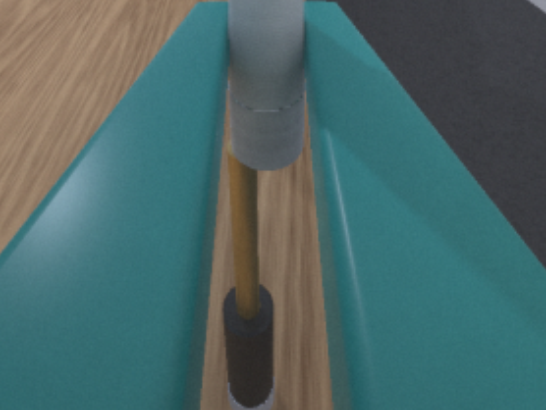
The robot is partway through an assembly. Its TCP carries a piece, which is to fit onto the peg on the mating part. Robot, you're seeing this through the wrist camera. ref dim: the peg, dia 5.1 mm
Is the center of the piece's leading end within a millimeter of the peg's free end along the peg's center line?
Yes
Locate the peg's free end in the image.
[241, 146]
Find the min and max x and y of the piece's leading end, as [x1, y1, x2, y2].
[231, 116, 303, 172]
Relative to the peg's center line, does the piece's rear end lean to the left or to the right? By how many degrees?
0°
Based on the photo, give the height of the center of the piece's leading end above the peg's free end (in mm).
0.7 mm
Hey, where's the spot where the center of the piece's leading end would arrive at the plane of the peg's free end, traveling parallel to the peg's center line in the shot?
[267, 145]
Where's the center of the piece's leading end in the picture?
[267, 142]
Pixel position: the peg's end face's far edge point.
[241, 134]
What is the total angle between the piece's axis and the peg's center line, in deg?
1°
